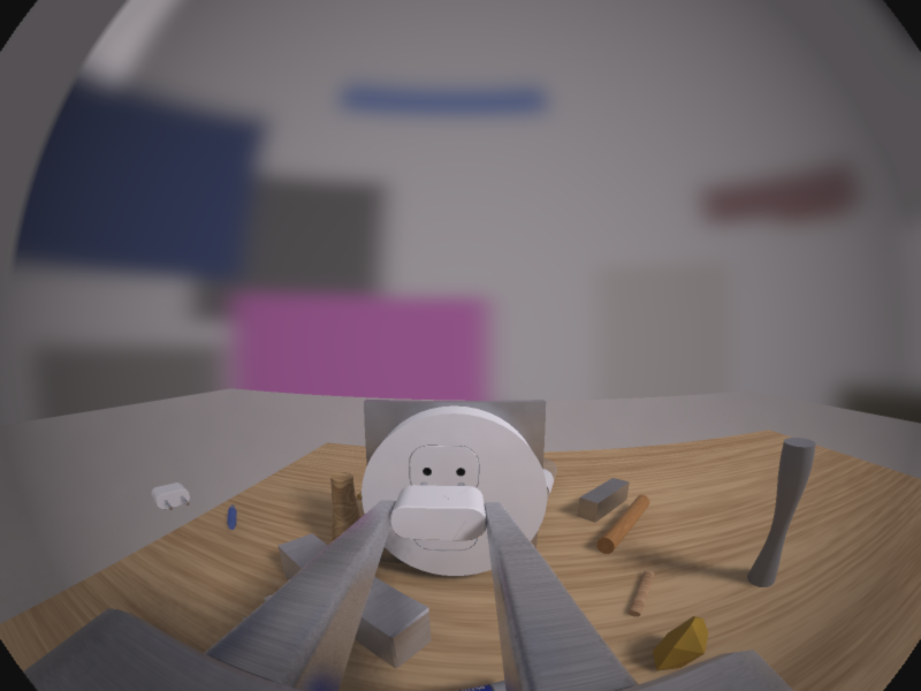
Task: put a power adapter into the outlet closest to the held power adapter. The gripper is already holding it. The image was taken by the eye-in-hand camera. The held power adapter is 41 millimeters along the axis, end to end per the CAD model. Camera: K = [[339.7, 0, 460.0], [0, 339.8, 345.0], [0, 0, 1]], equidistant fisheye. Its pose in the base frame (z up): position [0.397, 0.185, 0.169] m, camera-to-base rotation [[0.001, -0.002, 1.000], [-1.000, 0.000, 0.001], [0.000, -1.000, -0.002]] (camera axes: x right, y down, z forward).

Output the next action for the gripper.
It's lined up and straight, so slide it straight in.

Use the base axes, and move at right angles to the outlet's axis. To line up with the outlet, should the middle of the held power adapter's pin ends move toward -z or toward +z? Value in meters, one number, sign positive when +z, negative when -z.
0.000

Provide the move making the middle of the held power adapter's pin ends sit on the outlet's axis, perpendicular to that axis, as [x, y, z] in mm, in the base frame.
[0.0, 0.4, -0.2]

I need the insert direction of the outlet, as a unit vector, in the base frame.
[1.00, 0.00, 0.00]
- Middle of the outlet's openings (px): (444, 471)
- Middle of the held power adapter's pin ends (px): (442, 485)
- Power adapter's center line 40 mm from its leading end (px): (438, 523)
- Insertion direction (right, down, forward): [0.00, 0.00, 1.00]
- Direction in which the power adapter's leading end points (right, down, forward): [0.00, 0.00, 1.00]
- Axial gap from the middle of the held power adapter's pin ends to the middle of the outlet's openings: 0.020 m
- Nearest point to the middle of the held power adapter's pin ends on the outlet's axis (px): (442, 485)
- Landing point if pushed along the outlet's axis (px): (444, 471)
